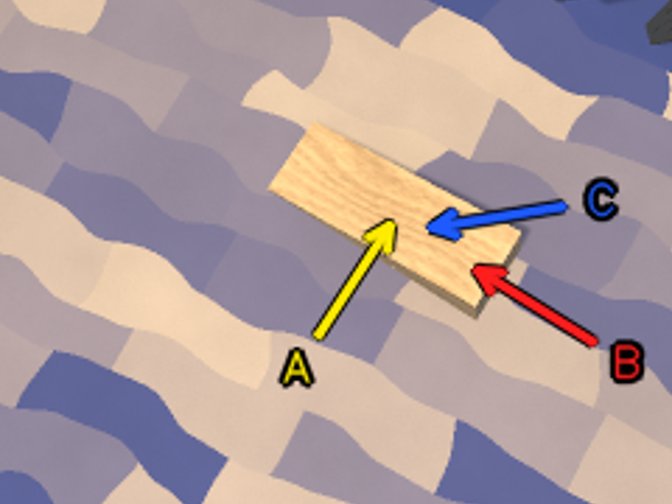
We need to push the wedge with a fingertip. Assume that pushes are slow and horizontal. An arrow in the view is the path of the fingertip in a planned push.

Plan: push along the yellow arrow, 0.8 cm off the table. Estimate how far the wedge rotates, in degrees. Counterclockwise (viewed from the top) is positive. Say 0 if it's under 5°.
-29
